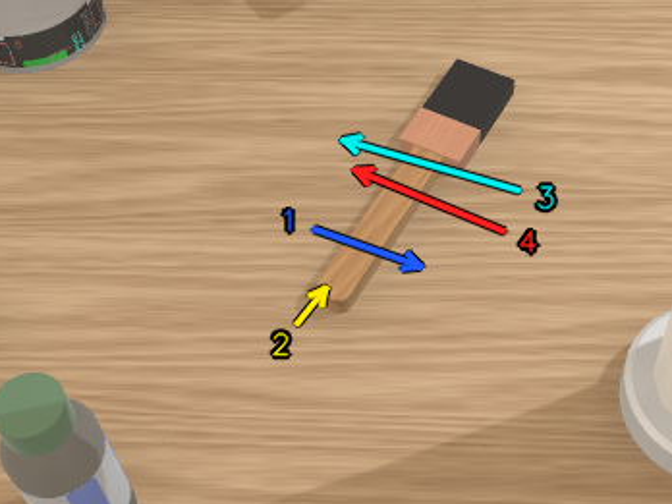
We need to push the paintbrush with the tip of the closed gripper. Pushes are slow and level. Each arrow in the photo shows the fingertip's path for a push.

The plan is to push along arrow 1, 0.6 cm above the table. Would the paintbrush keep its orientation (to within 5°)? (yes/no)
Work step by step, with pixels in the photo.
The push goes from [315, 229] to [420, 266].
In the photo, it goes mostly right.
The center of mass is at [425, 162].
The push's line passes below the center of mass.
Pushing right, below the center of mass, turns it counterclockwise.
Answer: no
